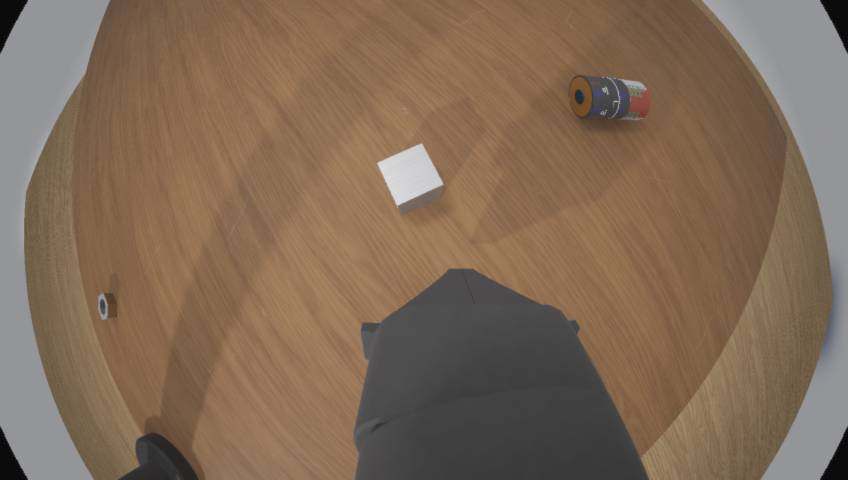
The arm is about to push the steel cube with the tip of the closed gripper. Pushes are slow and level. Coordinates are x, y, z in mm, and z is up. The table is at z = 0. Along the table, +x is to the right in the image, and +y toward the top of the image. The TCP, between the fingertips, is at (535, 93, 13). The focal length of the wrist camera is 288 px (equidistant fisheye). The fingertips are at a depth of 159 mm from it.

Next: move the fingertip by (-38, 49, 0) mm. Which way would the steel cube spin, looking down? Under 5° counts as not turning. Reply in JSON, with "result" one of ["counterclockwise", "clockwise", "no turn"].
{"result": "clockwise"}

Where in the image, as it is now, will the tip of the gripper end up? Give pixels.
(393, 187)

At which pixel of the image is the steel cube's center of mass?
(411, 181)
